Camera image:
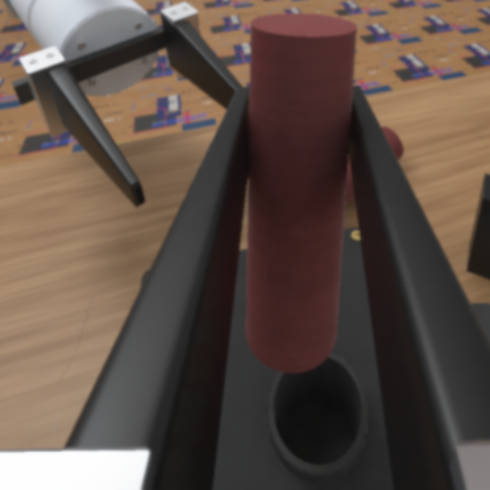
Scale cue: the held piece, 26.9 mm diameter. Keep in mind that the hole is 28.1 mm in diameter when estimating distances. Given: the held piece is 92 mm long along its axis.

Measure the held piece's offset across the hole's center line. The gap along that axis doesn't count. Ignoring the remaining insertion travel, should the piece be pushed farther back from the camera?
No.
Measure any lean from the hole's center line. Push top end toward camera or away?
toward
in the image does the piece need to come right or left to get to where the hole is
right
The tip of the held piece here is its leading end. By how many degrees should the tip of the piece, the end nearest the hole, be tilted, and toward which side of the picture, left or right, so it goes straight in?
3° to the right
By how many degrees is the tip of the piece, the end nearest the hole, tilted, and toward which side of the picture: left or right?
3° to the left
